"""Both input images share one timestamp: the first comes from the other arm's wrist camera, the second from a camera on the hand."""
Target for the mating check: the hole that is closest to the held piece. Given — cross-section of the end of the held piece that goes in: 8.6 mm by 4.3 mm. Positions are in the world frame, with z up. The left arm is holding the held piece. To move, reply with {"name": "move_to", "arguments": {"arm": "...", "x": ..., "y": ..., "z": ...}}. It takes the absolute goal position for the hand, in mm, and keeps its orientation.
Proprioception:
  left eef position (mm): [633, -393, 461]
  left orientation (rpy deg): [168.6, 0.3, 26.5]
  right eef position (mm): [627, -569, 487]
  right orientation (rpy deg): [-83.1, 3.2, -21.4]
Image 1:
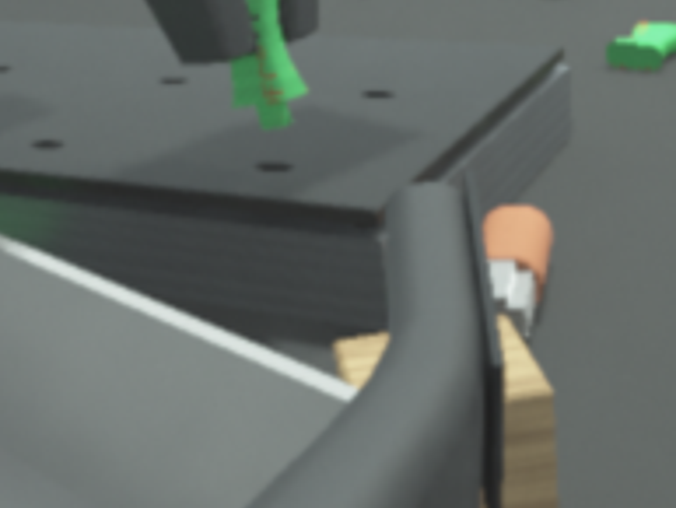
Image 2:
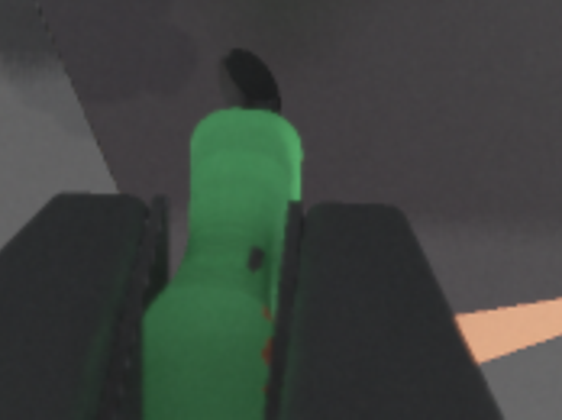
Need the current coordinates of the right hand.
[627, -569, 487]
